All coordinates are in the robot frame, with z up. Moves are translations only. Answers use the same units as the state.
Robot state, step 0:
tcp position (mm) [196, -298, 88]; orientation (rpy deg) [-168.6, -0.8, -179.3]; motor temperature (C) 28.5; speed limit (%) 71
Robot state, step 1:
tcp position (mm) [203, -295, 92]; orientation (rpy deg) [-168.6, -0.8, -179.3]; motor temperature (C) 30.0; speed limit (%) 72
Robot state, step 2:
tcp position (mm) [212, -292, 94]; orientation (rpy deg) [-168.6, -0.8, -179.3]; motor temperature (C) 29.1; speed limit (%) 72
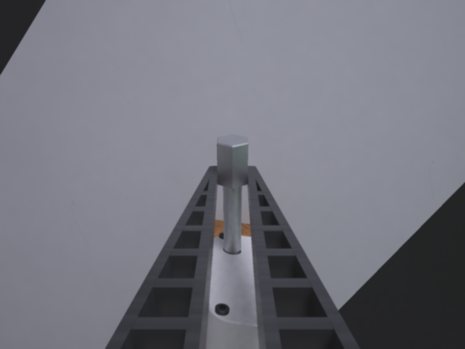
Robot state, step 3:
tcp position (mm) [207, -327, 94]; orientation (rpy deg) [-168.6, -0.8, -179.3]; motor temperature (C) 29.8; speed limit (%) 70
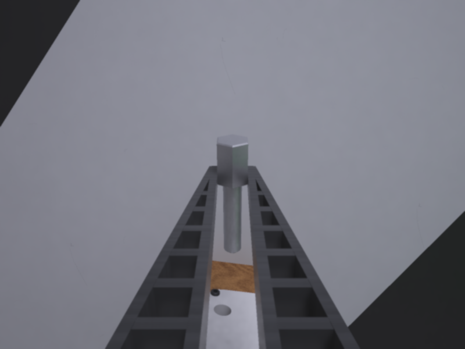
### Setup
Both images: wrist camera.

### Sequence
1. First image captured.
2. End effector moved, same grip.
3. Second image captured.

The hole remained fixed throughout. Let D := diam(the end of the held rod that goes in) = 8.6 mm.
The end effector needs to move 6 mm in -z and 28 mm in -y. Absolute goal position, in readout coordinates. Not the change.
[207, -355, 88]
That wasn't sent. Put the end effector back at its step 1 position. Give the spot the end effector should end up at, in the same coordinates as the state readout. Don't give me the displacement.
[203, -295, 92]
